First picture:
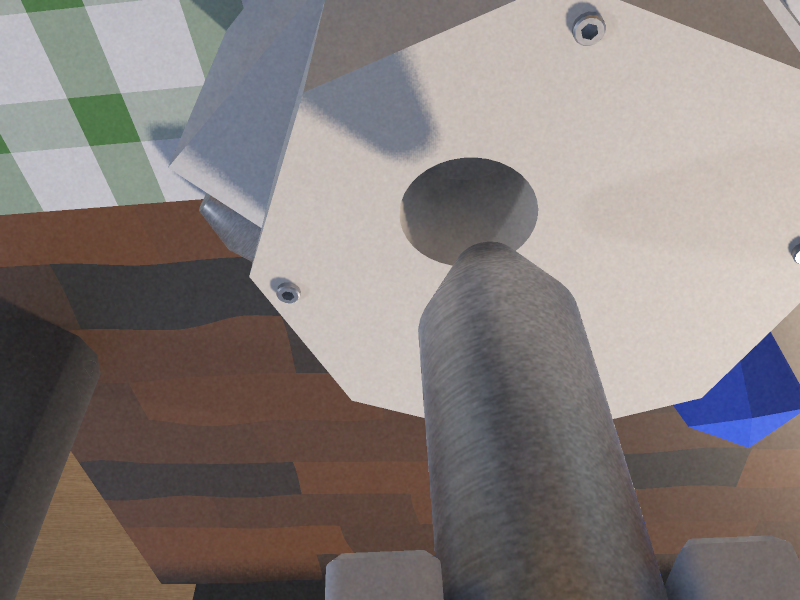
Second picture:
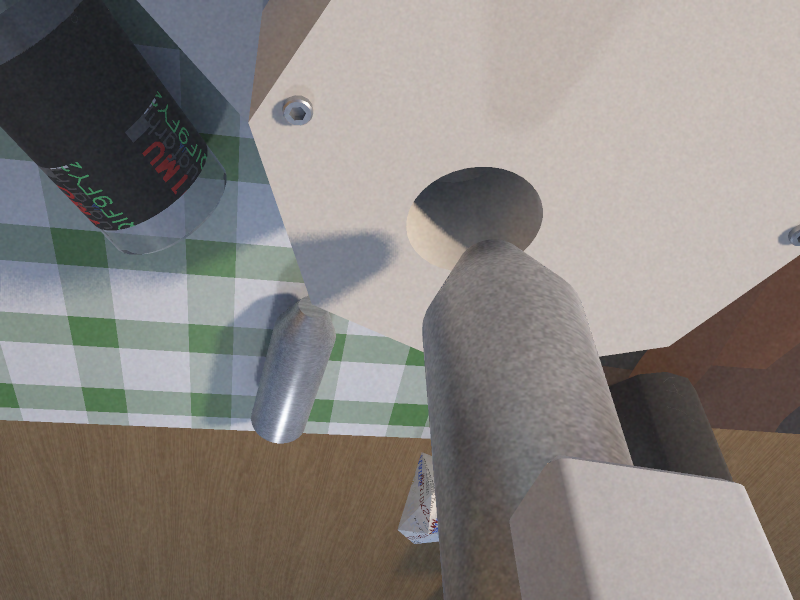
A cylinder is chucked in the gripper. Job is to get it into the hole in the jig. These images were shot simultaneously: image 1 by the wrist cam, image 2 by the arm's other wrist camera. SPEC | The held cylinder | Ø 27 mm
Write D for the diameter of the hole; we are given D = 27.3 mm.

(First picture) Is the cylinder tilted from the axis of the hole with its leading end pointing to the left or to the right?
left

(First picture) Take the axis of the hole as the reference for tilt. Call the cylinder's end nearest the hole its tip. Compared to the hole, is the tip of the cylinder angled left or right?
Left.

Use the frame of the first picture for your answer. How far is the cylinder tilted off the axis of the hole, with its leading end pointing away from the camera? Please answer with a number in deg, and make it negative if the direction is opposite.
+2

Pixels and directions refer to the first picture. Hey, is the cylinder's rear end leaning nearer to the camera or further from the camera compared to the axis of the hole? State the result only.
nearer
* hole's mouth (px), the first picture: (468, 215)
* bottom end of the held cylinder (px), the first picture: (487, 267)
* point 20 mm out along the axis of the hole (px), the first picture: (471, 285)
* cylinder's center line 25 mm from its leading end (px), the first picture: (505, 367)
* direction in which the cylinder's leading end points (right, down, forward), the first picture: [-0.04, -0.67, 0.74]
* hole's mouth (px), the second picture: (474, 222)
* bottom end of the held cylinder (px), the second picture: (490, 265)
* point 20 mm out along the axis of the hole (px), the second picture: (489, 294)
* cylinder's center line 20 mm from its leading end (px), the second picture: (505, 343)
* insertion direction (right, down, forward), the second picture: [-0.07, -0.72, 0.69]
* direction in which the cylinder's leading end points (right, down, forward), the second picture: [-0.04, -0.67, 0.74]
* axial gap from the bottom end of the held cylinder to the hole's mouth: 15.4 mm
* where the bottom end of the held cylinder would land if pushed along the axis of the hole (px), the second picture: (479, 211)
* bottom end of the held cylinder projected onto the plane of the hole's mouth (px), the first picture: (483, 215)
